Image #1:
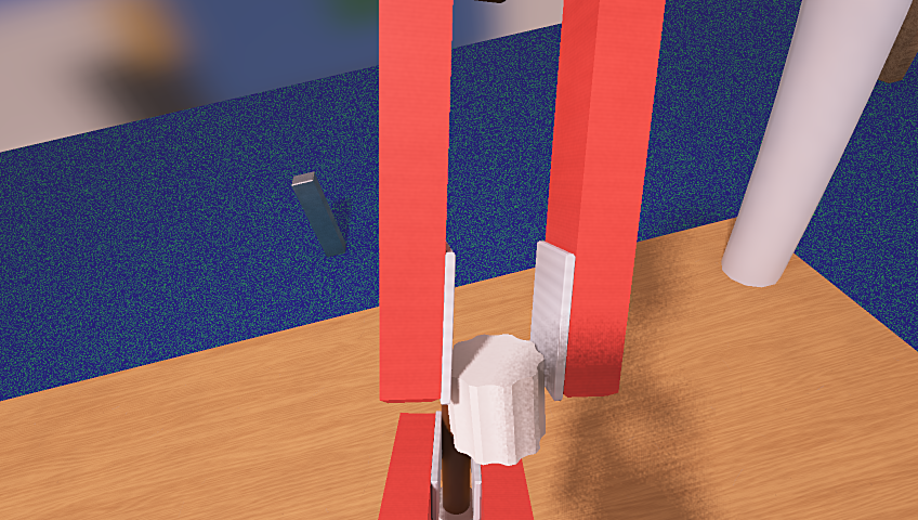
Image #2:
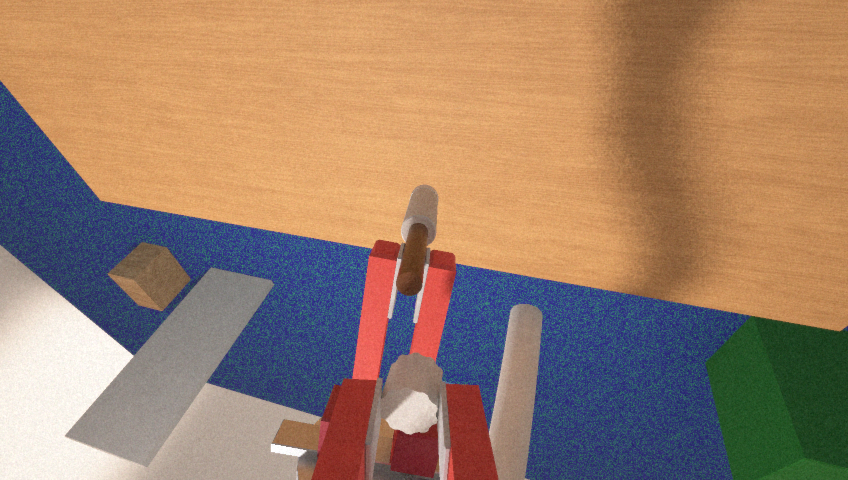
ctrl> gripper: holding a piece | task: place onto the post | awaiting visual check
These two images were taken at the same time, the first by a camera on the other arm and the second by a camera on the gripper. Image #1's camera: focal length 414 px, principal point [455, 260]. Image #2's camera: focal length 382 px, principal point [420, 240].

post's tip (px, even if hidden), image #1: [456, 361]
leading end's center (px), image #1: [497, 429]
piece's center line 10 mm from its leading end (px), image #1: [494, 388]
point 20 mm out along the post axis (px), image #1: [456, 295]
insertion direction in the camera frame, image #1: [0.00, 0.96, 0.28]
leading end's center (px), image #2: [416, 374]
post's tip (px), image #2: [409, 284]
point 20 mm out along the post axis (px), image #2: [403, 317]
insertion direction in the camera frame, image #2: [0.06, -0.36, 0.93]
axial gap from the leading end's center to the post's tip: 3.6 mm
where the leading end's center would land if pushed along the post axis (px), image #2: [417, 367]
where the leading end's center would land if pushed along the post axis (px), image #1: [497, 444]
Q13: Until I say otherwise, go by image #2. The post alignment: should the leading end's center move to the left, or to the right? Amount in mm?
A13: 6.5 mm left
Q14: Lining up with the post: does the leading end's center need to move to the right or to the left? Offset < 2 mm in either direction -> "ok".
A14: left
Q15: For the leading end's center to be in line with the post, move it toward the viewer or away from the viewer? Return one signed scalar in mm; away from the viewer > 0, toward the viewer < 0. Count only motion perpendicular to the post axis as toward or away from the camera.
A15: -33.9
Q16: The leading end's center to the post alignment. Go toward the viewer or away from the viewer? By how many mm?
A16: 33.9 mm toward
